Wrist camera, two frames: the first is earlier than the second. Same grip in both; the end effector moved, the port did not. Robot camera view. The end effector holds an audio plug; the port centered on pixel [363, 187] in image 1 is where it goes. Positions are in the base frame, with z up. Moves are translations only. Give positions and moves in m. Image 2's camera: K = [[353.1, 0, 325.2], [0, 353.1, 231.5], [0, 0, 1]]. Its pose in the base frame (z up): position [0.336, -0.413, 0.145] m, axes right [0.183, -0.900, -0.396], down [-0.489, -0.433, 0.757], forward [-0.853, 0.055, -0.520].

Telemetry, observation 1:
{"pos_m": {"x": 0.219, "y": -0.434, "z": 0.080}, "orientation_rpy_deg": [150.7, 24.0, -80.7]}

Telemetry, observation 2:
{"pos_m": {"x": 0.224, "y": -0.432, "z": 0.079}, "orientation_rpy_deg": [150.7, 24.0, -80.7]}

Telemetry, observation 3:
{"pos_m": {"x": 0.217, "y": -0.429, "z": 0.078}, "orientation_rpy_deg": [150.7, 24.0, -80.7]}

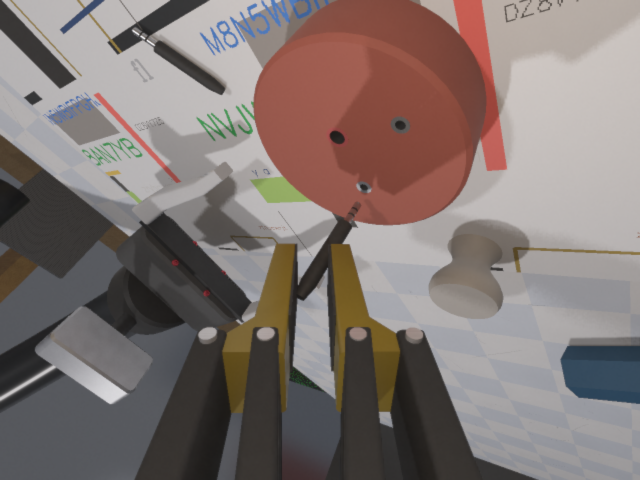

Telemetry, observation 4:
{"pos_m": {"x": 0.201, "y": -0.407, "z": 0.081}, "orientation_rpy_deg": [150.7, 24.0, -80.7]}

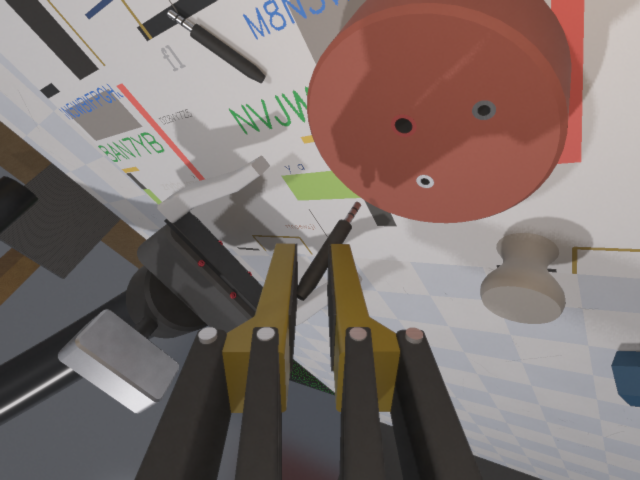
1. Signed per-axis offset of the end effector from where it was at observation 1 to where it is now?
{"x": -0.018, "y": 0.027, "z": 0.001}

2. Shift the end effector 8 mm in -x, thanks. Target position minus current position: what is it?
{"x": -0.008, "y": 0.000, "z": 0.000}
